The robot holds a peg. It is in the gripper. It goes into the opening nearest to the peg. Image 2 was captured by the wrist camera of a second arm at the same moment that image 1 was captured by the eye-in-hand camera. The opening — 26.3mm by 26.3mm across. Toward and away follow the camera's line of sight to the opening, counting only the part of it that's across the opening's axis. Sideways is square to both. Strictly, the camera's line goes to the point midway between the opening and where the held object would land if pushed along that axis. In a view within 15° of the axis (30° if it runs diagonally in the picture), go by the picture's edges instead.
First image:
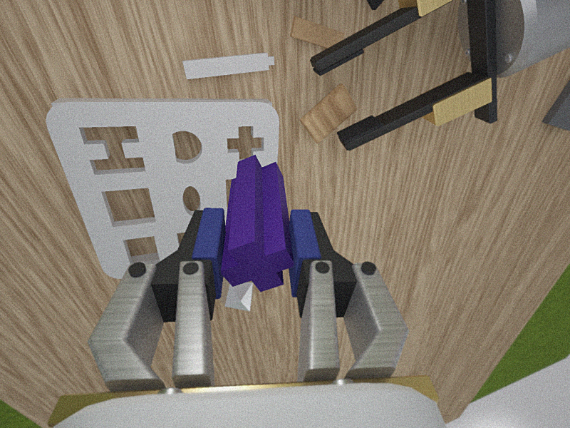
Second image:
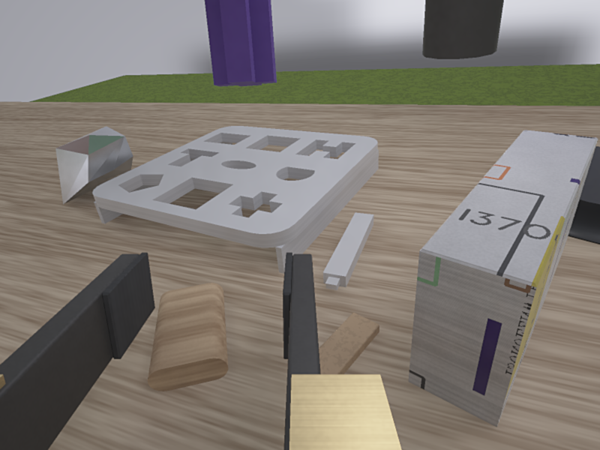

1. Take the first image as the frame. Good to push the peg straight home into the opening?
Not yet. Tilt the peg's back end 14 degrees right, pivoting on its tip. Twist it 27 degrees clockwise, as seen from its back end. Shift the peg 4.0 mm right and 3.6 mm farther from the camera. Then guide it straight in.

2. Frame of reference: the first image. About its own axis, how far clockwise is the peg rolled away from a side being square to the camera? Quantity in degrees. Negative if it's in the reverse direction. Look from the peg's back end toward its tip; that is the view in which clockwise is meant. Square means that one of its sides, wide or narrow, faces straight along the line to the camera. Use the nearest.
-25

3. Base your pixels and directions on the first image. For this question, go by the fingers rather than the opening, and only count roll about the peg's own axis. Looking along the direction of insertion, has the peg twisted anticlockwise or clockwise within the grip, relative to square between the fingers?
anticlockwise

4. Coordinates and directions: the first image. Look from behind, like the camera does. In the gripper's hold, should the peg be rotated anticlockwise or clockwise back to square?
It should be rotated clockwise by 27 degrees.
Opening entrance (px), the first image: (246, 145)
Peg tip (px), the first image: (257, 178)
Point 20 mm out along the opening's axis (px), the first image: (252, 155)
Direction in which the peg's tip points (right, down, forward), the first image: [-0.08, -0.62, 0.78]
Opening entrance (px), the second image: (255, 203)
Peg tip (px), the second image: (246, 83)
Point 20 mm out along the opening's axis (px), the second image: (249, 166)
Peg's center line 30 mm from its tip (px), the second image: (239, 7)
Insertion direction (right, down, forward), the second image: [0.08, 0.86, 0.51]
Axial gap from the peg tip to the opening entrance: 57.0 mm
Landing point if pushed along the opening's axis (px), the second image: (263, 199)
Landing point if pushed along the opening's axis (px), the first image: (238, 143)
